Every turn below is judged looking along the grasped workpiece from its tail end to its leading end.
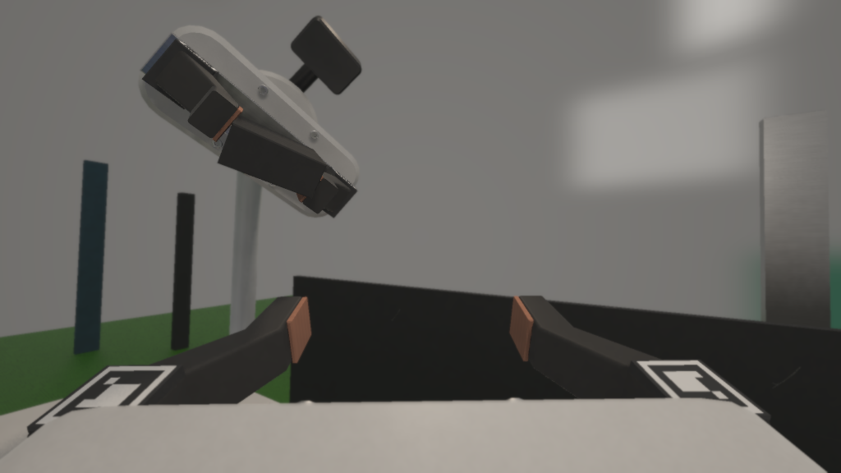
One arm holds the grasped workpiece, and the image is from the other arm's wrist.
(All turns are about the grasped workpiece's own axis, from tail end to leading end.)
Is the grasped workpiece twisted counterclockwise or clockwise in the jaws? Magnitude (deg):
Clockwise, 16°

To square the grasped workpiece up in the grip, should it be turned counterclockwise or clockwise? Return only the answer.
Counterclockwise
